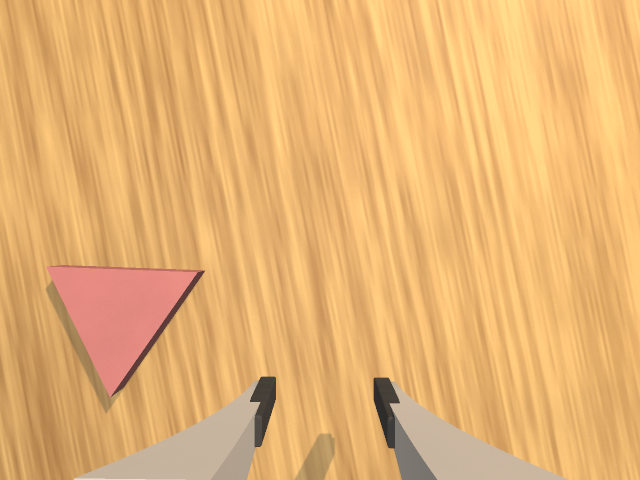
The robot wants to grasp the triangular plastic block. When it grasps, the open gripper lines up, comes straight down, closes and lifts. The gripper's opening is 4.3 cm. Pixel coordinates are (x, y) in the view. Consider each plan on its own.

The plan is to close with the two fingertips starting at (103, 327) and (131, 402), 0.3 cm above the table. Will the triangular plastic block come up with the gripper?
No

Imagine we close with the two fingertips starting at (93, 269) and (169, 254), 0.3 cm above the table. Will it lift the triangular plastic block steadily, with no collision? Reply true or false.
false
